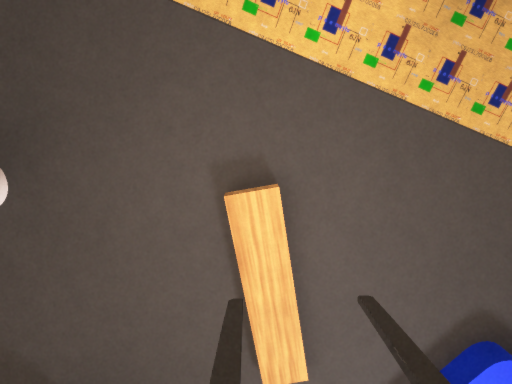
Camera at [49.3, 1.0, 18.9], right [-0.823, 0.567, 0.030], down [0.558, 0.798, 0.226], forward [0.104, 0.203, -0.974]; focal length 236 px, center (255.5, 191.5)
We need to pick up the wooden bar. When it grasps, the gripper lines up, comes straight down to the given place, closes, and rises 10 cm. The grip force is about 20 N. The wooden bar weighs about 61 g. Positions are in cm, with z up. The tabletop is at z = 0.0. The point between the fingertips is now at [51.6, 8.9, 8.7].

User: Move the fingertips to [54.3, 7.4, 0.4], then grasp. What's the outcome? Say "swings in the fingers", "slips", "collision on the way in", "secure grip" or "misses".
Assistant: collision on the way in

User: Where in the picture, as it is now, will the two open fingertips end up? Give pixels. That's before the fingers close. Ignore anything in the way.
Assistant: [209, 237] and [277, 236]
